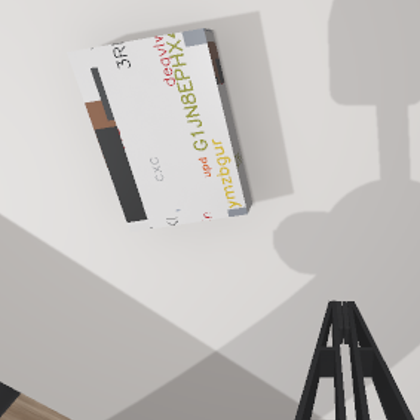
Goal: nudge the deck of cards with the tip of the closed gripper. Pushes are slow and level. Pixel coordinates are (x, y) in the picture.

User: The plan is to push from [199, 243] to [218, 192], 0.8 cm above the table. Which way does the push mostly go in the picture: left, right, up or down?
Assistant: up

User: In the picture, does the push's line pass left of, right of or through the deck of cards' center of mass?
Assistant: Right of it

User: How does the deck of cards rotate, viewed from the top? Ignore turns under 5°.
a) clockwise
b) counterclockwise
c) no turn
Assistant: b
